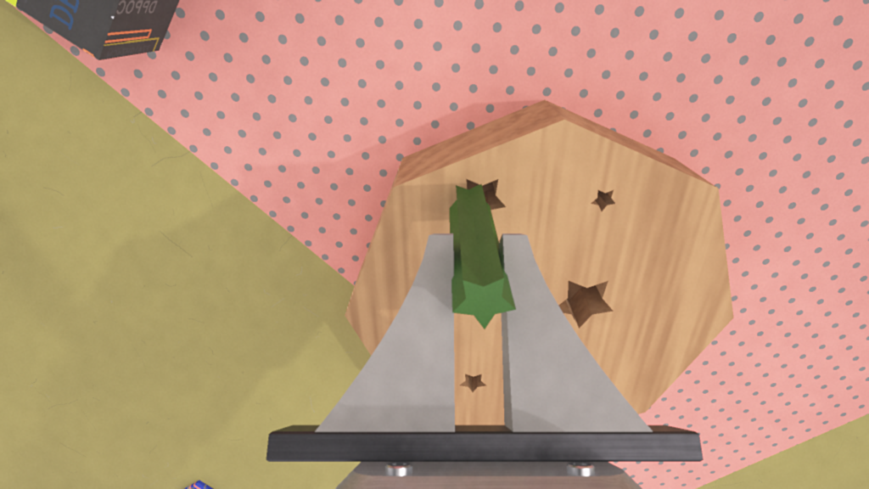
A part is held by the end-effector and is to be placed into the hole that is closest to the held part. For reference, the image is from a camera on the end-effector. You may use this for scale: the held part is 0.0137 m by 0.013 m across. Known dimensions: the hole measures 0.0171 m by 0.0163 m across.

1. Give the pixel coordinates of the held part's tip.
(469, 200)
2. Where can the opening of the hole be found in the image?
(481, 199)
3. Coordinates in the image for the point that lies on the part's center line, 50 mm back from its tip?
(480, 279)
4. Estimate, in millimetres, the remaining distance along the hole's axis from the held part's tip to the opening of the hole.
1 mm
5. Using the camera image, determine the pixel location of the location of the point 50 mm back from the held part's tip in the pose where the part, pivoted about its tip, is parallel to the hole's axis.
(478, 285)
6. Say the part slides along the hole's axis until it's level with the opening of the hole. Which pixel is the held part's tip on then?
(469, 199)
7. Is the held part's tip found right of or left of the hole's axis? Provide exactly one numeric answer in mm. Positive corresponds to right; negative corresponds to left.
-4
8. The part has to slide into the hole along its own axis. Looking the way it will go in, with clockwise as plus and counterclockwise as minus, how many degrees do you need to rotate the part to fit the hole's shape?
+4°
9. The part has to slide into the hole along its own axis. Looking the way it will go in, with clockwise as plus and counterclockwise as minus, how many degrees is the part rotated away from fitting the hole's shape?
-4°
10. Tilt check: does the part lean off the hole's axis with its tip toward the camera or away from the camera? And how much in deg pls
away, 2°
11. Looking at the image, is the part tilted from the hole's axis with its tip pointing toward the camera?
no
